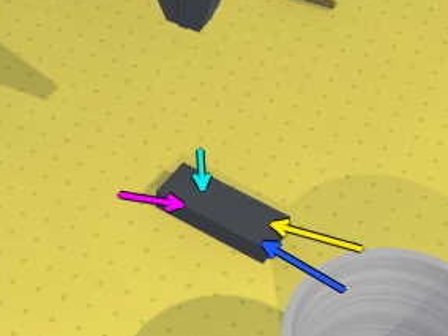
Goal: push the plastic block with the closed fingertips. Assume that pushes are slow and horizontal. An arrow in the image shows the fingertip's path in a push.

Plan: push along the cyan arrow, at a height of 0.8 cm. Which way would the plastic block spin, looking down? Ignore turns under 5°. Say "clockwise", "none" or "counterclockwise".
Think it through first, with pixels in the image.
The push goes from (200, 150) to (202, 188).
In the image, it goes mostly down.
The center of mass is at (222, 211).
The push's line passes left of the center of mass.
Pushing down, left of the center of mass, turns it counterclockwise.
Answer: counterclockwise
